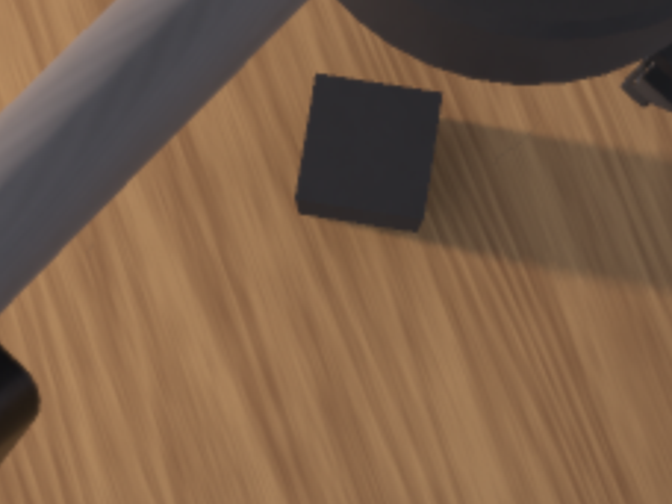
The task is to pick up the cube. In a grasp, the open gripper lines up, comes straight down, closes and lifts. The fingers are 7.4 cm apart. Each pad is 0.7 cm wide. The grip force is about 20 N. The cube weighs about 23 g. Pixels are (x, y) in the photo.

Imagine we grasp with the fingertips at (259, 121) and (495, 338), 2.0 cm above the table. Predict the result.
It slips out as the fingers close.
